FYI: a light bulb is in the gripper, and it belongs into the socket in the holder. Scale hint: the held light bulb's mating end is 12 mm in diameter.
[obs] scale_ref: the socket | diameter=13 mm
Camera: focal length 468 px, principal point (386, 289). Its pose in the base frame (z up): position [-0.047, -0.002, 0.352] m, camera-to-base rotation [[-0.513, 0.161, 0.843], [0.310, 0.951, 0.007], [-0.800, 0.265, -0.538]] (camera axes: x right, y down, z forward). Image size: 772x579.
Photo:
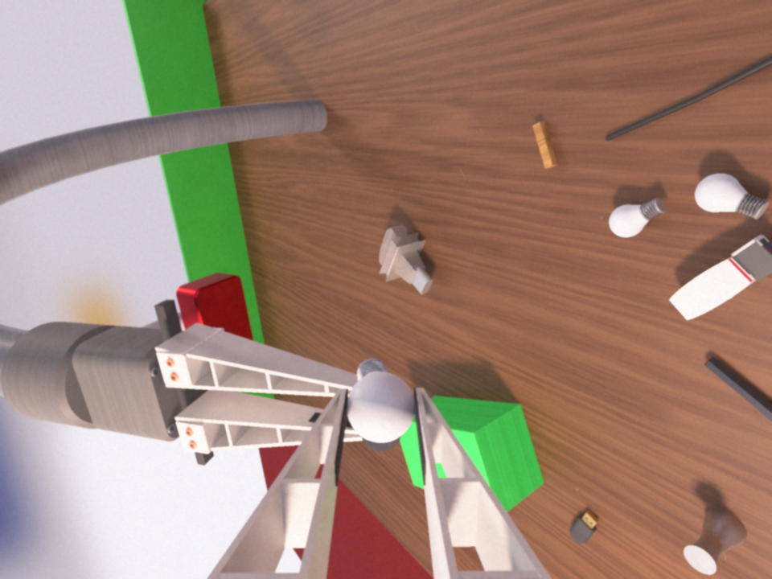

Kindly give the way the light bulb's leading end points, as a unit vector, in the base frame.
[0.82, -0.33, -0.46]

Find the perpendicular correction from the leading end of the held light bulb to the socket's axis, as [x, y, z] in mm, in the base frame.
[11.7, 29.5, -1.0]

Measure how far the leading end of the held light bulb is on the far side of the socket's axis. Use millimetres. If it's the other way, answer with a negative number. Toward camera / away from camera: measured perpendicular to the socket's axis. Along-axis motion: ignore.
-31.8
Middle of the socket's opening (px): (381, 435)
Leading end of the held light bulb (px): (371, 371)
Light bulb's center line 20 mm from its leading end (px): (378, 397)
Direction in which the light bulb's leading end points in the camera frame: [-0.15, -0.30, 0.94]
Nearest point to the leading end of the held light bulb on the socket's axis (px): (381, 436)
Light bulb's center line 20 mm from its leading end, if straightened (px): (374, 398)
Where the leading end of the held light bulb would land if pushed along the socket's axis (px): (371, 369)
